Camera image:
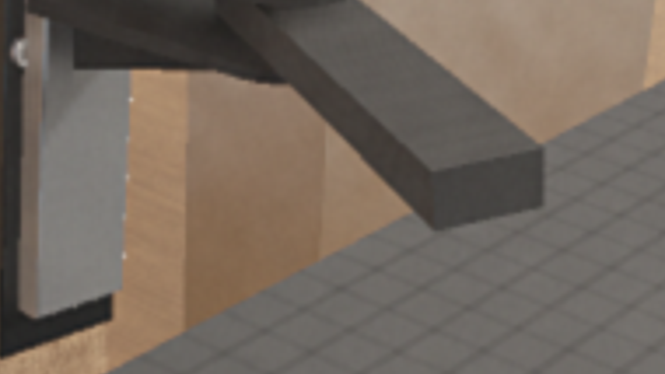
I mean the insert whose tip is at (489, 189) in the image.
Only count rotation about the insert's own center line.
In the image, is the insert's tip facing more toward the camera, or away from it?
toward
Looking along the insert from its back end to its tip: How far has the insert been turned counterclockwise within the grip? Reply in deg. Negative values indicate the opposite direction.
-9
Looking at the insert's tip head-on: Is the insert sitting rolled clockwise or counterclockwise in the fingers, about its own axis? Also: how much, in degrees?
counterclockwise, 9 degrees
